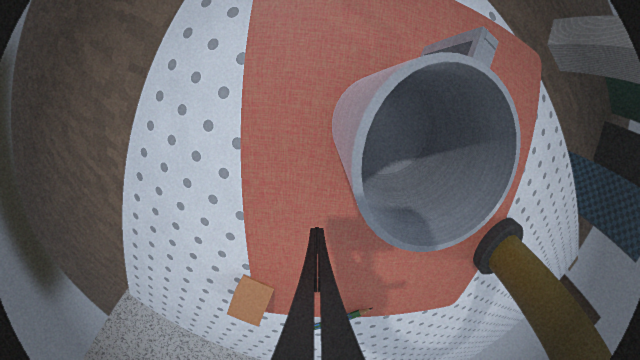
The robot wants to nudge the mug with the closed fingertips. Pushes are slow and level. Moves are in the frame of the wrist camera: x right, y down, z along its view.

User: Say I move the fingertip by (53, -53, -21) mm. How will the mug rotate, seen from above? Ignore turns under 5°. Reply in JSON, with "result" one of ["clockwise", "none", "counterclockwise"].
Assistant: {"result": "none"}

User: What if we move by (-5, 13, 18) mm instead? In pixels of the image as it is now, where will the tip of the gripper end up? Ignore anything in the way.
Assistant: (310, 245)

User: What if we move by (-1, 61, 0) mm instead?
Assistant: (316, 316)

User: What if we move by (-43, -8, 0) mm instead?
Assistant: (248, 219)

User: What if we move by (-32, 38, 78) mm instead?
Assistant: (286, 250)

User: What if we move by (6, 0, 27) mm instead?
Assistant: (326, 224)

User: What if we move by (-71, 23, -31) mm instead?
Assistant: (190, 278)

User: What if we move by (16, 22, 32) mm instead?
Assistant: (338, 250)

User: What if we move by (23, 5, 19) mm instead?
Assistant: (349, 233)
